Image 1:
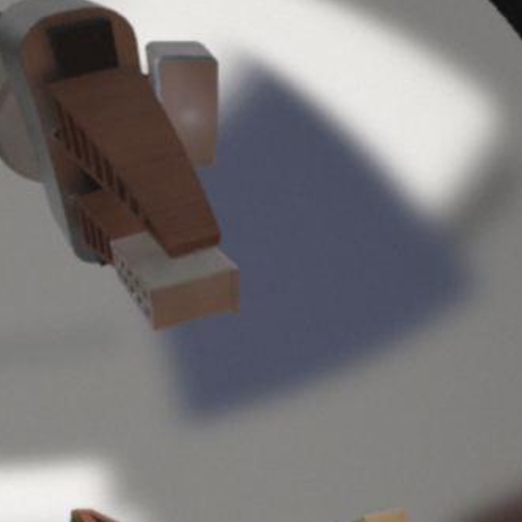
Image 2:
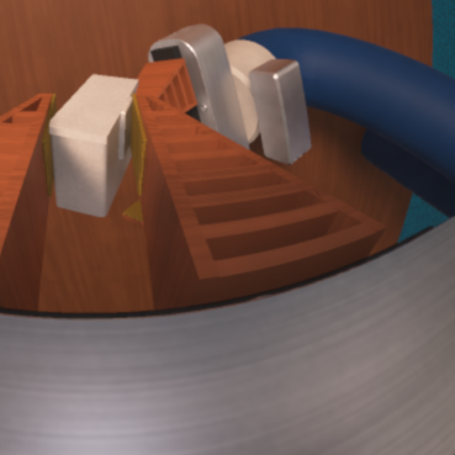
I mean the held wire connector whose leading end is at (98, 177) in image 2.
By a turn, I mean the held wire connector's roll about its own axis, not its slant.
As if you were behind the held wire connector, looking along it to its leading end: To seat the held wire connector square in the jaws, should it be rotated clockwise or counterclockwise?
counterclockwise
